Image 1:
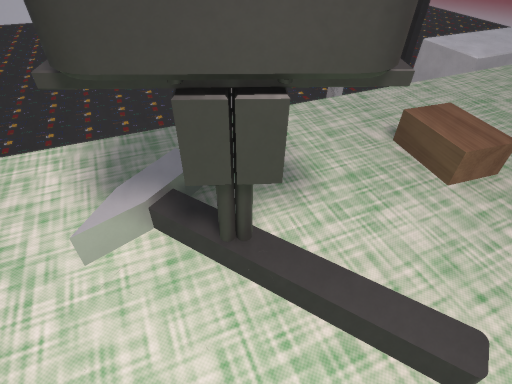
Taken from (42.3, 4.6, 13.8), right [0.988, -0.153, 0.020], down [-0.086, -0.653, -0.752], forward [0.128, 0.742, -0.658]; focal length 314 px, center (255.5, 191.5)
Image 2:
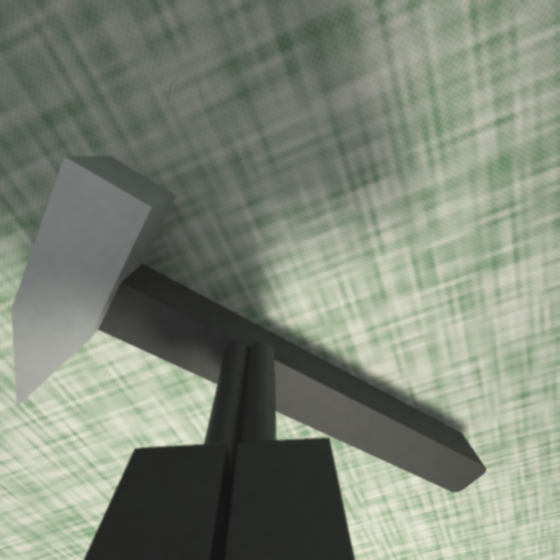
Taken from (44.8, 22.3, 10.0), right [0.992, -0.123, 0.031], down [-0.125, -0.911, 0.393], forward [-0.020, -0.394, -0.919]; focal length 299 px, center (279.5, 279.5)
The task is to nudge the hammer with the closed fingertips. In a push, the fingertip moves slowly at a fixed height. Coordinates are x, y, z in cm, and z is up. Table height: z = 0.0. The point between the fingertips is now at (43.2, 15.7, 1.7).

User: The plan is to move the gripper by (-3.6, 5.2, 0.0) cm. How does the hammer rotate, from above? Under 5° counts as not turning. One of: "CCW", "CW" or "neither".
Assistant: CCW

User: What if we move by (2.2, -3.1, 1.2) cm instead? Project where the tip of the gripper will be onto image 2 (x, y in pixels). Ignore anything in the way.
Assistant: (325, 453)

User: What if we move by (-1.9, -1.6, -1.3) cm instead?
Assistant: (213, 381)
